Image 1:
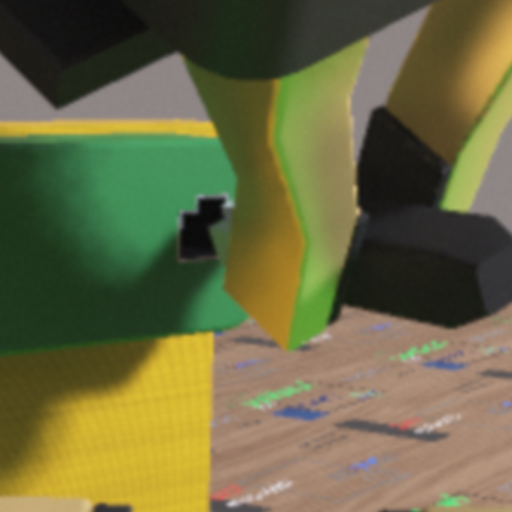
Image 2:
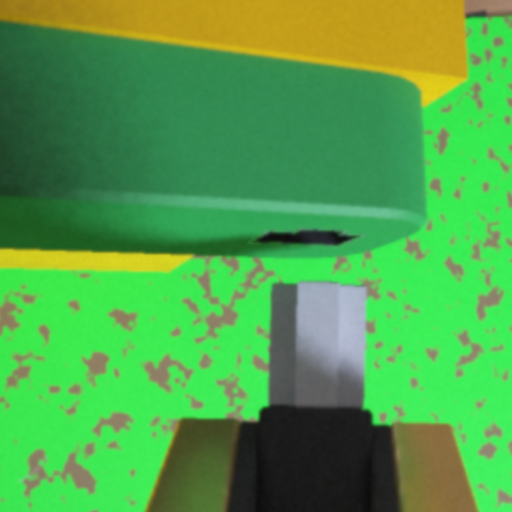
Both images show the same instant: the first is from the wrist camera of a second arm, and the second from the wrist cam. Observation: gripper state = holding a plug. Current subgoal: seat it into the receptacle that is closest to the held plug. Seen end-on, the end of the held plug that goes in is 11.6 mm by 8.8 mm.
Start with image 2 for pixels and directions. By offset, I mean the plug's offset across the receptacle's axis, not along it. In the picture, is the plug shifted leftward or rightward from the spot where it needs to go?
It's shifted rightward.
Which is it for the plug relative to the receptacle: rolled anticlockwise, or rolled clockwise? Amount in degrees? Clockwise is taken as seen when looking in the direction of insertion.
23 deg anticlockwise
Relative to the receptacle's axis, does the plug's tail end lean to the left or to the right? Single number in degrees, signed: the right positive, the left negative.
-3
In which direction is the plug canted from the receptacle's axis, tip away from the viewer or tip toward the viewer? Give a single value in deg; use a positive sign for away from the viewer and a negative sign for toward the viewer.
1
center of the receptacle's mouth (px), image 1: (211, 234)
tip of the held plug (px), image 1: (242, 231)
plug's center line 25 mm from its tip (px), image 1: (346, 249)
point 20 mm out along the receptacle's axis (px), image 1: (296, 248)
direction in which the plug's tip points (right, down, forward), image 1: [-0.62, -0.14, 0.78]
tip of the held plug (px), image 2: (318, 287)
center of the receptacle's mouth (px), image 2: (305, 238)
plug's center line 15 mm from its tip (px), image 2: (315, 407)
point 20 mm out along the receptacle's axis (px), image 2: (311, 397)
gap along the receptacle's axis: 6.3 mm
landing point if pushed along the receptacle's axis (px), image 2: (316, 237)
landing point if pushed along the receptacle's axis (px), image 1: (216, 226)
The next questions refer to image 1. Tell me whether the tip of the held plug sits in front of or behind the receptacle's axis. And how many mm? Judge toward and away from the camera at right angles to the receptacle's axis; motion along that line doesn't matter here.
0.9 mm behind
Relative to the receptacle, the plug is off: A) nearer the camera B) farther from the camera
B
